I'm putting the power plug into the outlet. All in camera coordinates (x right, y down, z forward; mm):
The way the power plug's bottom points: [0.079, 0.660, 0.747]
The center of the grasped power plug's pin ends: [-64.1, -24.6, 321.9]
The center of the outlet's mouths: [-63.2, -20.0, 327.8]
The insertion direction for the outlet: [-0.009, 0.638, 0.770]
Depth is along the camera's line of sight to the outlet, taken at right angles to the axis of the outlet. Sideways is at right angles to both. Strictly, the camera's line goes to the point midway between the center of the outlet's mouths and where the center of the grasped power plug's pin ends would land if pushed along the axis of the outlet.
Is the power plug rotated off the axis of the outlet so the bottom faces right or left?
Right

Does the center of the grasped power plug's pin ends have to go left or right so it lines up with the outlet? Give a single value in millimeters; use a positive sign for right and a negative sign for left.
1.0

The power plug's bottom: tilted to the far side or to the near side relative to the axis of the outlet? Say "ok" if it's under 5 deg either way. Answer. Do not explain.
ok
